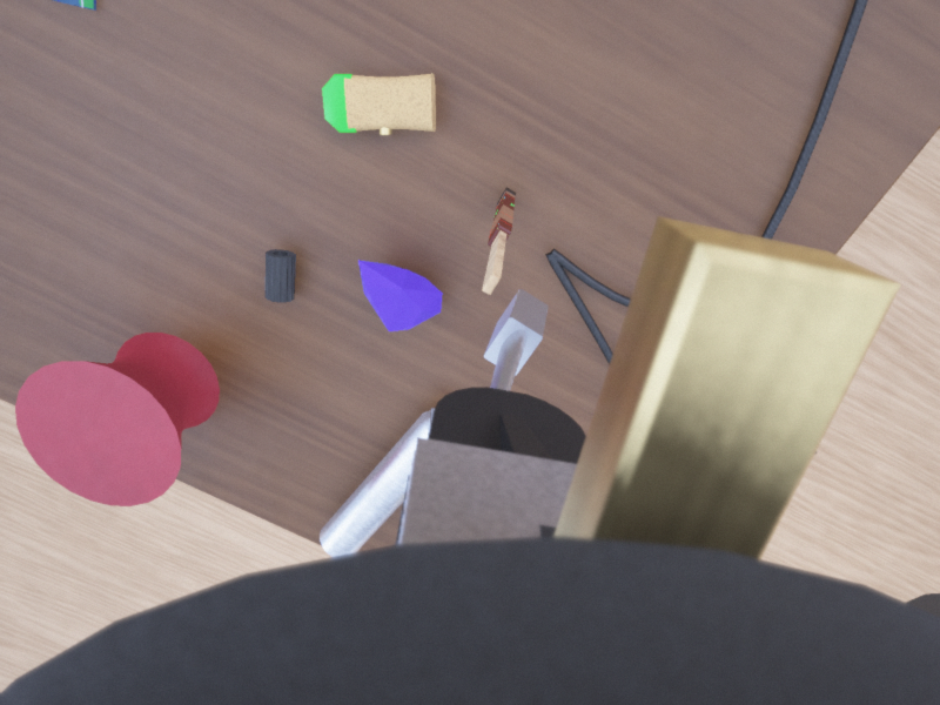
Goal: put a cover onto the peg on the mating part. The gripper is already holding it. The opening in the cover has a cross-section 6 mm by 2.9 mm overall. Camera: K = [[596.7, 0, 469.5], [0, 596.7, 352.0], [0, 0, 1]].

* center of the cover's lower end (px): (522, 315)
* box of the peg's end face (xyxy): [481, 273, 500, 295]
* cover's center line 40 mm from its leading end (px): (501, 385)
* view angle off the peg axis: 17 degrees
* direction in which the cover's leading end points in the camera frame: [0.18, -0.40, 0.90]
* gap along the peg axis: 10 mm
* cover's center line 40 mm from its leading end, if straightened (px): (521, 386)
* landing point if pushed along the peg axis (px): (522, 302)

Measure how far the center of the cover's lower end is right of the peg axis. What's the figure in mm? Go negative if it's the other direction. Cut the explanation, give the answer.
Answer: 9

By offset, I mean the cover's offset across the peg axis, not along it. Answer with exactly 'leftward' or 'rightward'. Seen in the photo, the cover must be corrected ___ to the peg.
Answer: leftward

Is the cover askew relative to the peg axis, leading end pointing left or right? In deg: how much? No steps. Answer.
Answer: right, 6 degrees

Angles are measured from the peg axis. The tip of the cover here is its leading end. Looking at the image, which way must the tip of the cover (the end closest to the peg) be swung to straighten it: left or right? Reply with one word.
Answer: left

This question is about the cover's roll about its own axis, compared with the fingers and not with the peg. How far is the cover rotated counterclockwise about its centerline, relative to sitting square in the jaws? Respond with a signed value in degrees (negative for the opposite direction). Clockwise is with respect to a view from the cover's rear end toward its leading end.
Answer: -19

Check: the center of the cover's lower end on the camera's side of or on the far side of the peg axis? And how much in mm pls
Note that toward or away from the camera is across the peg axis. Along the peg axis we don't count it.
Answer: far side, 4 mm

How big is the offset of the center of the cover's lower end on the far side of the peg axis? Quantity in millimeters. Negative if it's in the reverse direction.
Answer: 4
